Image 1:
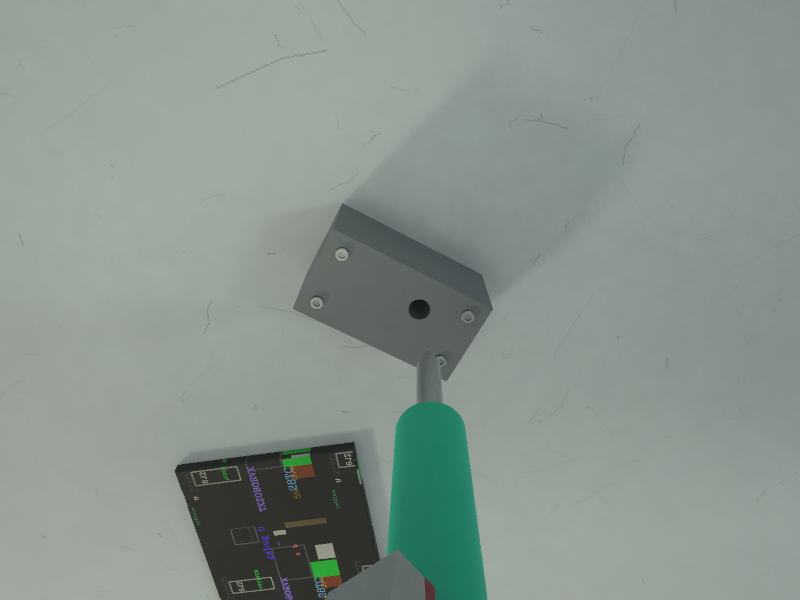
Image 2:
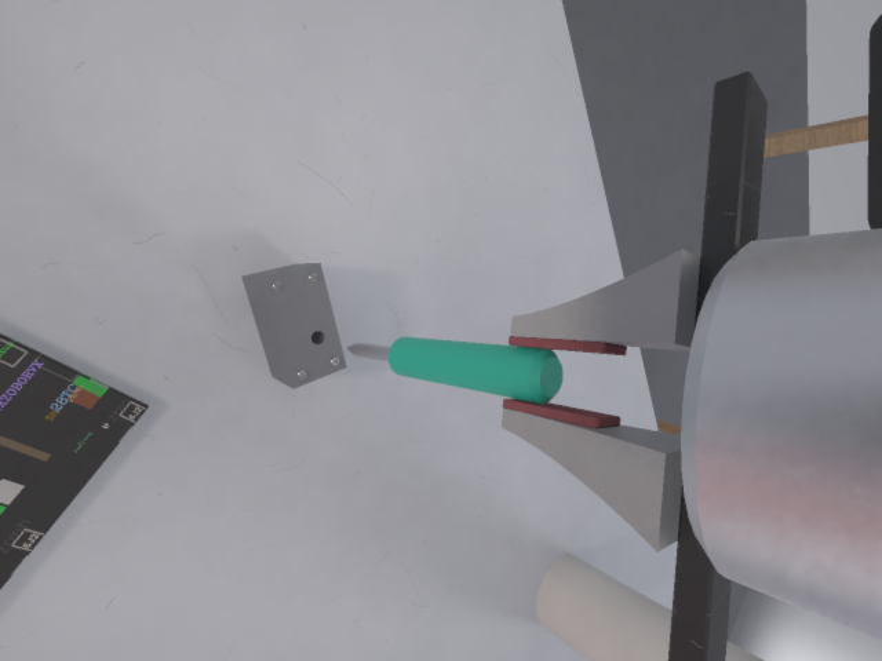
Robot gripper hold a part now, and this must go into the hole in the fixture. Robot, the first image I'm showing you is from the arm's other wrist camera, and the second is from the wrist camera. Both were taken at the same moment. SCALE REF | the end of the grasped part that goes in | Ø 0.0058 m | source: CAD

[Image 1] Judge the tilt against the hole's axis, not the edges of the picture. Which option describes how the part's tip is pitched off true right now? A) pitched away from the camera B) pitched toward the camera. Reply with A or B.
A
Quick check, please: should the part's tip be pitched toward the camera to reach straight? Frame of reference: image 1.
Yes
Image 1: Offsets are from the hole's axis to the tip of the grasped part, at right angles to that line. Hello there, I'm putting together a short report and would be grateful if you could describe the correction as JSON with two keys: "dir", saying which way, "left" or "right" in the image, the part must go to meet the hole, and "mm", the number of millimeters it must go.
{"dir": "left", "mm": 1.7}
